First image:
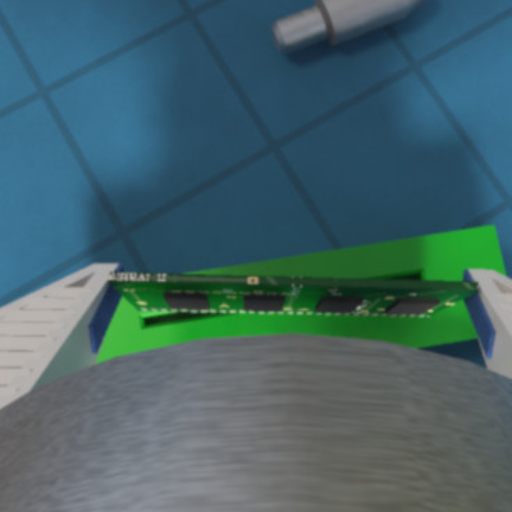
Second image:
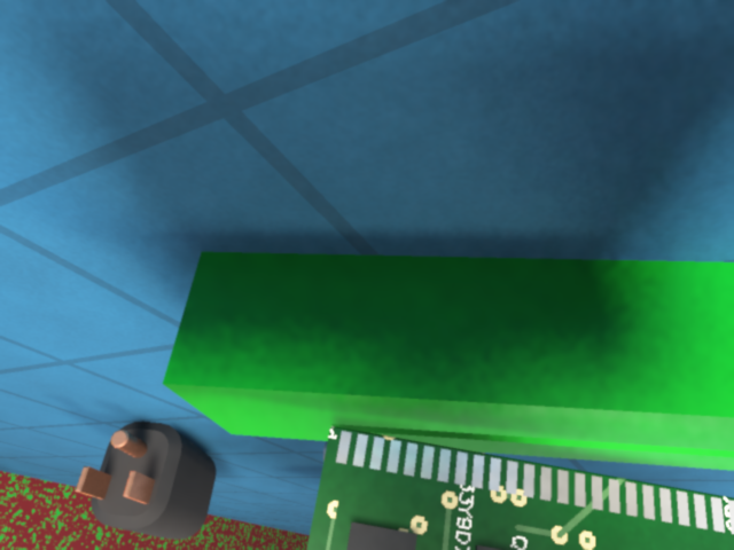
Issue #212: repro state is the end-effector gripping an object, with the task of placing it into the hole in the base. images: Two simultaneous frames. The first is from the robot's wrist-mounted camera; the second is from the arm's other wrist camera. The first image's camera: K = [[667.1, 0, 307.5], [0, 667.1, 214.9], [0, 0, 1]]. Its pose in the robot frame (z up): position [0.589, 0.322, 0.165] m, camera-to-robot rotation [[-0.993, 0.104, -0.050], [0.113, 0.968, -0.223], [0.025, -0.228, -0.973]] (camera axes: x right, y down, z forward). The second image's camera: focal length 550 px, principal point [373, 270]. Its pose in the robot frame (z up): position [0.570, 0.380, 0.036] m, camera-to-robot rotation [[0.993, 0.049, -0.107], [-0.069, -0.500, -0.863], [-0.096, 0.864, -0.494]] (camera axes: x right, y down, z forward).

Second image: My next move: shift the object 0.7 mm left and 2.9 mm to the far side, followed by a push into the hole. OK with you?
No. Tilt the object's rear end 5 degrees right, pivoting on its leading end. Twist it 10 degrees counterclockwise, as seen from its rear end. Then make that move, and slide it straight in.

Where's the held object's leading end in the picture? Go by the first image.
[286, 310]

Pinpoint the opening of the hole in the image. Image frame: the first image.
[284, 298]

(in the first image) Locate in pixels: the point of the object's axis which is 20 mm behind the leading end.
[292, 294]

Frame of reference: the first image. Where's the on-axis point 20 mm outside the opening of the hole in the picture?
[283, 287]

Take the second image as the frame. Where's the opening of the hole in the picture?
[575, 443]

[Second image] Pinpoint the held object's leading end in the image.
[584, 472]

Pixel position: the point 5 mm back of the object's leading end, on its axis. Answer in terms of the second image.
[584, 517]

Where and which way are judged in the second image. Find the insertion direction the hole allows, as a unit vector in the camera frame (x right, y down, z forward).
[0.10, -0.86, 0.49]

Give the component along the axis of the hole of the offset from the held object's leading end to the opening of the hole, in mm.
4.0

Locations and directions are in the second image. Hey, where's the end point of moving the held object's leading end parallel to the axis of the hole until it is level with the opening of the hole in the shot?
[581, 438]

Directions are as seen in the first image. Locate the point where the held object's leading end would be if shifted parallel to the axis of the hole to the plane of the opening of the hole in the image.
[286, 312]

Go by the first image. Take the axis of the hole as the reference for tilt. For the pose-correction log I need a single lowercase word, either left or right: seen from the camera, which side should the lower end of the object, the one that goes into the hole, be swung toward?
right

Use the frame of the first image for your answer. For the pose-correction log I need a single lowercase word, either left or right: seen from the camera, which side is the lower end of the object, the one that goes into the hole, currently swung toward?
left
